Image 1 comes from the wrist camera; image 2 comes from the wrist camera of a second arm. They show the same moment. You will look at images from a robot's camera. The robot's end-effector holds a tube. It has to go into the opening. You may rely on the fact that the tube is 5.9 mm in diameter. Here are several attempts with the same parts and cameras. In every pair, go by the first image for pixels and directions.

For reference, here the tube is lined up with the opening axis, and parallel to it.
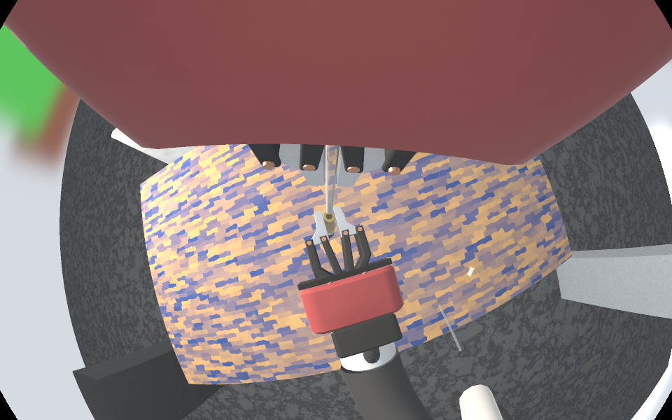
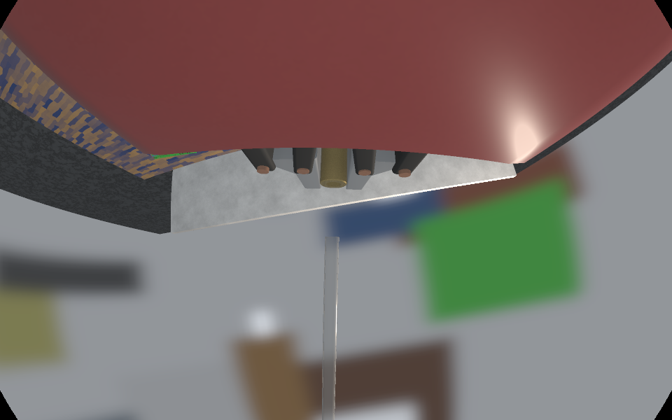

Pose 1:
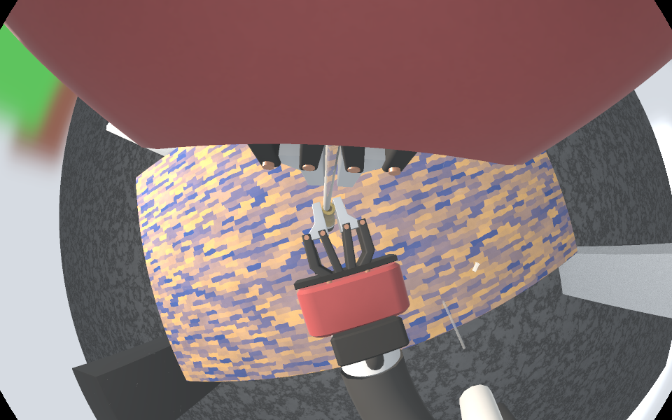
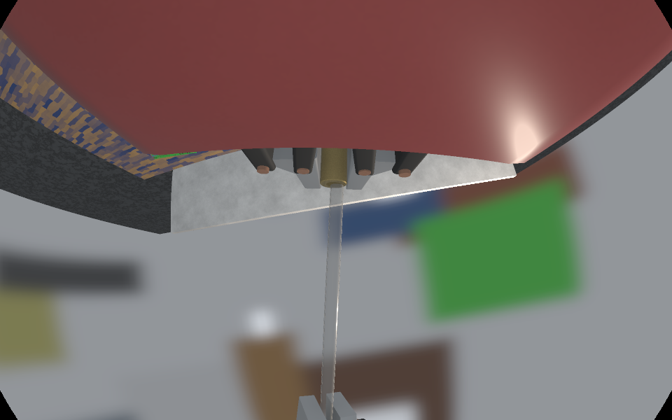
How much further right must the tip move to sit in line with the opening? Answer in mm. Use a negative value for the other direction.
1.9
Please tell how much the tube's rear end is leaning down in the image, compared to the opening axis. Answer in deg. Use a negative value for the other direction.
0
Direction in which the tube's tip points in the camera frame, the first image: [-0.06, 0.19, 0.98]

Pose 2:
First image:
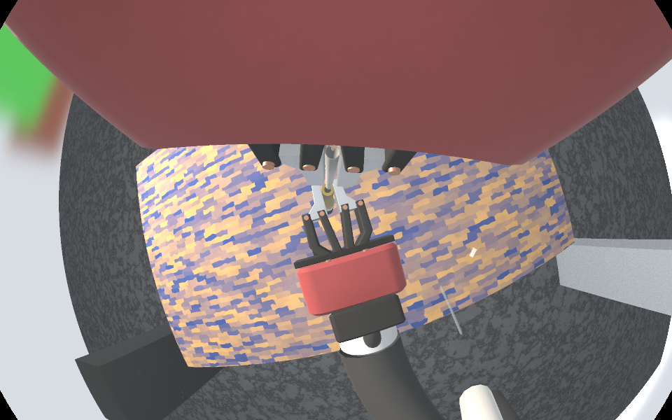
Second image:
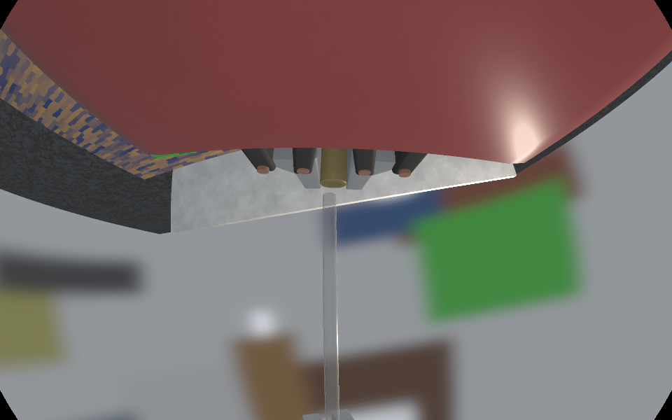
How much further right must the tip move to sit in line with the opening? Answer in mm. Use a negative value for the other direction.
-1.2
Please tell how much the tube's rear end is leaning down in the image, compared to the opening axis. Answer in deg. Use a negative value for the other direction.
8
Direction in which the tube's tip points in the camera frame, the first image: [-0.04, 0.00, 1.00]

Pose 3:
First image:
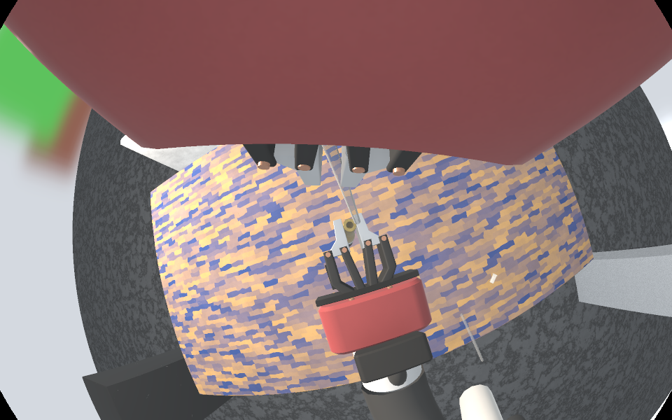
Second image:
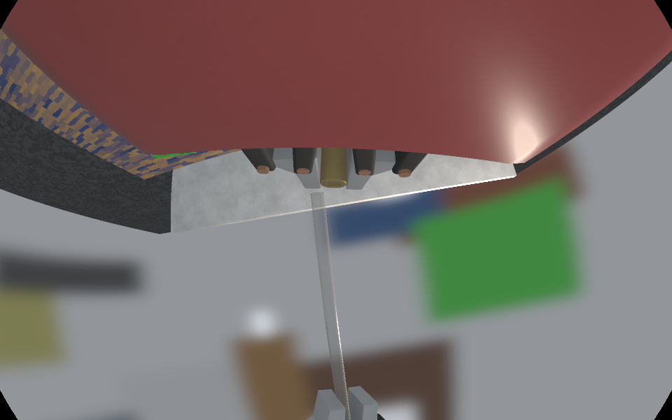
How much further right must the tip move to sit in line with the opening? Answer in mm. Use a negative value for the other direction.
-6.6
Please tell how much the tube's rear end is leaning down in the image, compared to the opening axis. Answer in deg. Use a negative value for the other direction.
-4
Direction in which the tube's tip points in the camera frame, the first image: [0.18, 0.31, 0.93]

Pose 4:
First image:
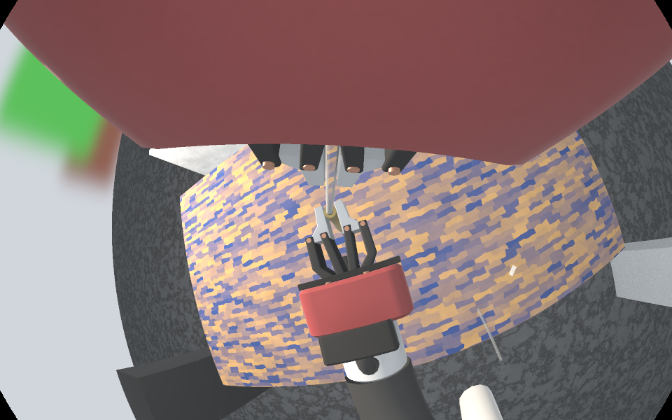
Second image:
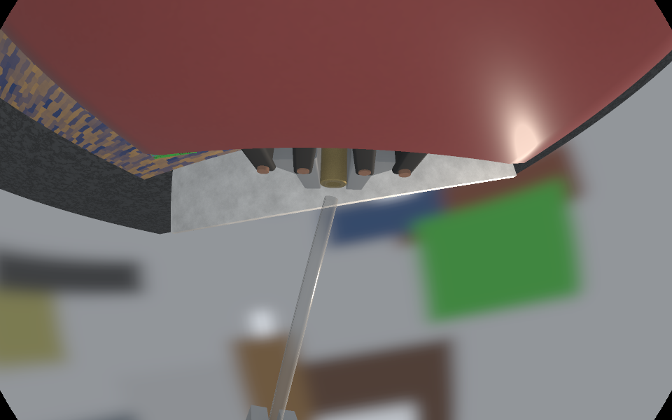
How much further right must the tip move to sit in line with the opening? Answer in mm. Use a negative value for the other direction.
-1.1
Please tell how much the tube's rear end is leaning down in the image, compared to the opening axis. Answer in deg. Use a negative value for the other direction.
1
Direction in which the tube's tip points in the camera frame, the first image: [-0.04, 0.23, 0.97]
